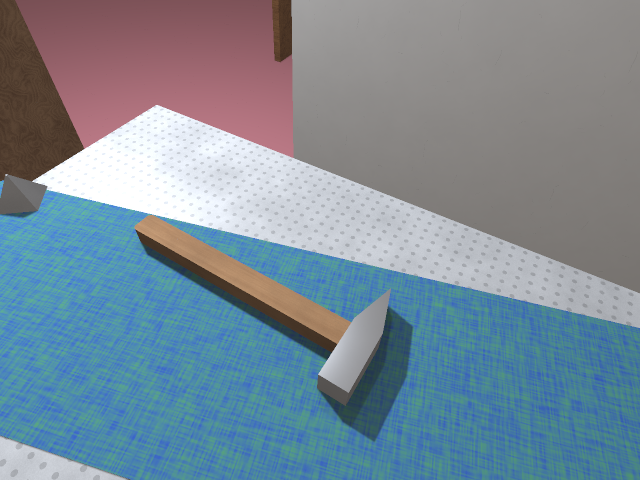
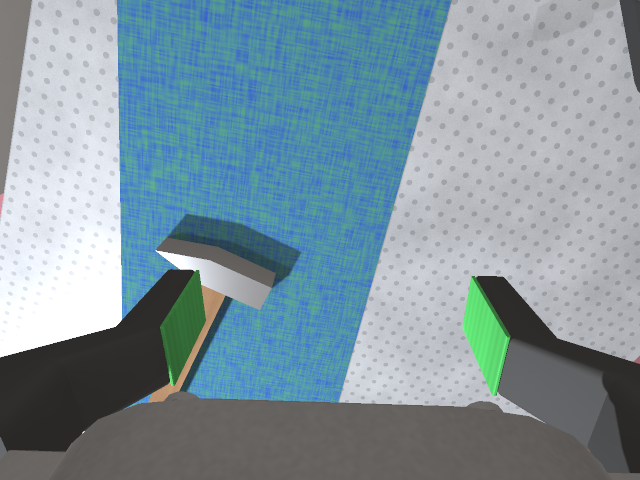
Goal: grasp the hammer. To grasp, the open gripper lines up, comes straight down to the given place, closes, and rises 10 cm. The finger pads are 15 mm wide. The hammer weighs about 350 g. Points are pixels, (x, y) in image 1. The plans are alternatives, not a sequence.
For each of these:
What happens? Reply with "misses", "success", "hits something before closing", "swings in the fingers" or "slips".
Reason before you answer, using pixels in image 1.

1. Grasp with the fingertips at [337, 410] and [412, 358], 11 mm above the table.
Way in: clear.
The fingers overlap it by 13 mm from their tips.
They meet a corner or a slope.
That's too steep for friction to hold.
Answer: slips

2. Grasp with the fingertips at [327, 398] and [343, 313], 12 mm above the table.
Way in: clear.
The fingers overlap it by 11 mm from their tips.
Width at the pads: 58 mm
Once gripped, the pads press on it about 20° from head-on.
Weight: about 350 g
Center of mass: [339, 338], 14 mm horizontally from the middle of where it's gripped
The pads can hold that.
Answer: success

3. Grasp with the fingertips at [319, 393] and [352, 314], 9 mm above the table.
Way in: clear.
The fingers overlap it by 14 mm from their tips.
Width at the pads: 58 mm
Once gripped, the pads press on it about 10° from head-on.
Weight: about 350 g
Center of mass: [339, 338], 10 mm horizontally from the middle of where it's gripped
The pads can hold that.
Answer: success
